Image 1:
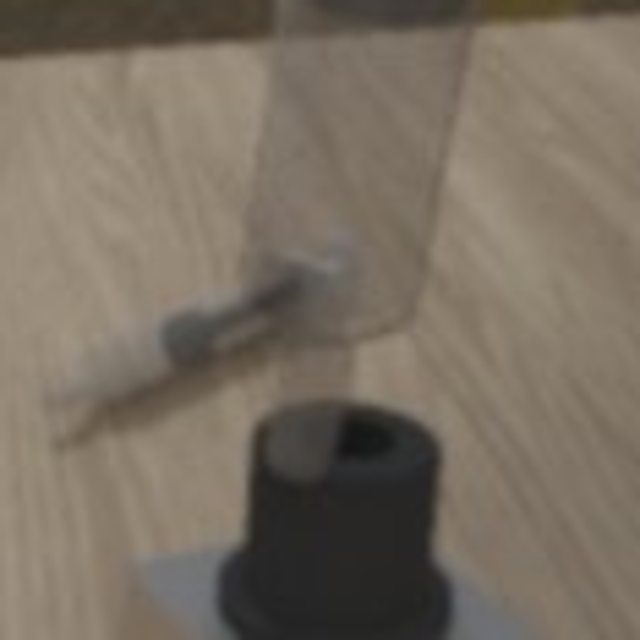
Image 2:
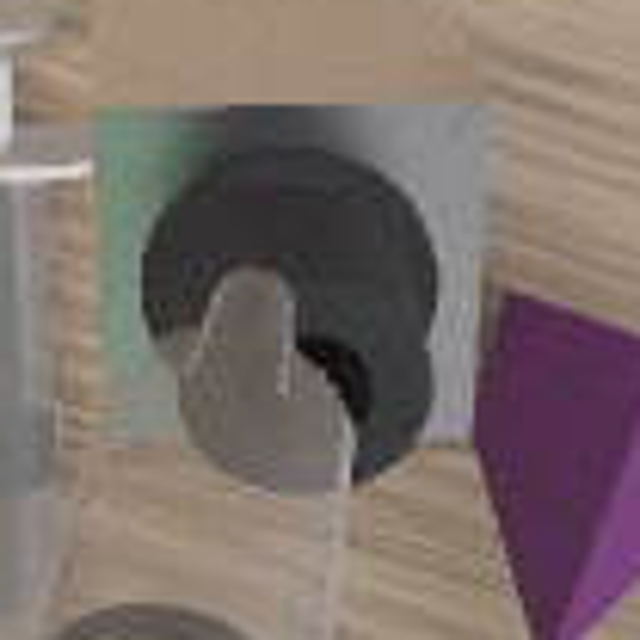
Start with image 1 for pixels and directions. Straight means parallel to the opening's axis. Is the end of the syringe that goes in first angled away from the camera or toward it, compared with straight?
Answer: away
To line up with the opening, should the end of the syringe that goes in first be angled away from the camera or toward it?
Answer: toward
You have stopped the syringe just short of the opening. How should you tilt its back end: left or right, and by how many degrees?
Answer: Left, 5°
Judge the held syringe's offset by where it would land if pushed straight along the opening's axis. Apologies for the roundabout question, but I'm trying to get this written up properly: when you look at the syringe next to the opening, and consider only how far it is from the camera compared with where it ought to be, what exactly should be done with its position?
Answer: Move it farther from the camera
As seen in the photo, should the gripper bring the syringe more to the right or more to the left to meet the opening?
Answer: It should bring it more to the right.
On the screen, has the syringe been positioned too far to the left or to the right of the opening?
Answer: It has been positioned too far to the left.
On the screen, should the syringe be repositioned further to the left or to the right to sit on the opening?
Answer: It should be repositioned further to the right.
